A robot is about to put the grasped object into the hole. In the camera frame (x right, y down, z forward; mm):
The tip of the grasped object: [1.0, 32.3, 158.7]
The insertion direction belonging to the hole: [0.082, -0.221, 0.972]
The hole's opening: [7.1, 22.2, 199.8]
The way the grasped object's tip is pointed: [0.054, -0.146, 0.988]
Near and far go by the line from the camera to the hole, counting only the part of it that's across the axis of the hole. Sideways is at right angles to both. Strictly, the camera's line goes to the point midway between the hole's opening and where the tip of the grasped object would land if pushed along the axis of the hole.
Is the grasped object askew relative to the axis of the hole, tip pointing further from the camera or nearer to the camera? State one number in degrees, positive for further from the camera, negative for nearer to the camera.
5
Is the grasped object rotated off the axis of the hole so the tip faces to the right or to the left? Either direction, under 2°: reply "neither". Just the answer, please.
neither
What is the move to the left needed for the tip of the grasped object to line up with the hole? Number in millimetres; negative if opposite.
-2.5
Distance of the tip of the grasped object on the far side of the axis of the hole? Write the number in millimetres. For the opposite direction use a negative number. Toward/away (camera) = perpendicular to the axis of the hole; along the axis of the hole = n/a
1.1
